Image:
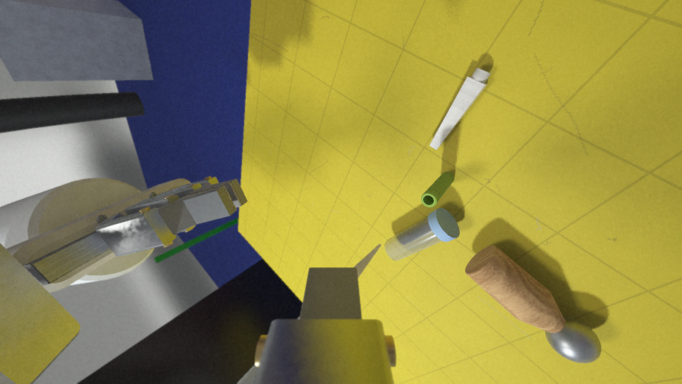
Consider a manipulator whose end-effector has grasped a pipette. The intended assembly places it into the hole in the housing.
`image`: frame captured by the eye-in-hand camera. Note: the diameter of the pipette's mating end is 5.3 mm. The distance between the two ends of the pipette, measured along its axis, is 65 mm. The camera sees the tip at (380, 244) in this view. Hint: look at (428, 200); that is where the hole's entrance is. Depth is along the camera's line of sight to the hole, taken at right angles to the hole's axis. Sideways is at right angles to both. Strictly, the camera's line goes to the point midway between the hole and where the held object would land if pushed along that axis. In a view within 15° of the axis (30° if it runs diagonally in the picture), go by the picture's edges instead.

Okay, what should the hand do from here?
Swing the pipette's rear end 10 deg closer to the camera, pivoting on its tip. Shift the pipette 3 mm right and 2 mm closer to the camera. Then slide it straight in.
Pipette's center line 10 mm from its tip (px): (366, 260)
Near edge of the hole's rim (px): (431, 196)
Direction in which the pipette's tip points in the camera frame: [0.65, -0.48, 0.59]
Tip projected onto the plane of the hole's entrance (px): (421, 199)
